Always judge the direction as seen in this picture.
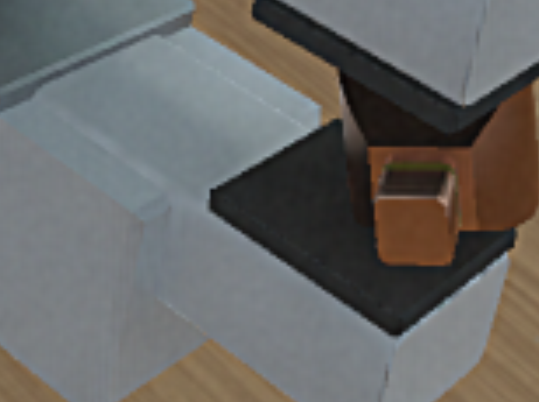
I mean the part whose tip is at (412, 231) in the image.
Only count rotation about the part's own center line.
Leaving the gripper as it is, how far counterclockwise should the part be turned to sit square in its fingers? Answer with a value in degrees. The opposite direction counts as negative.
-18
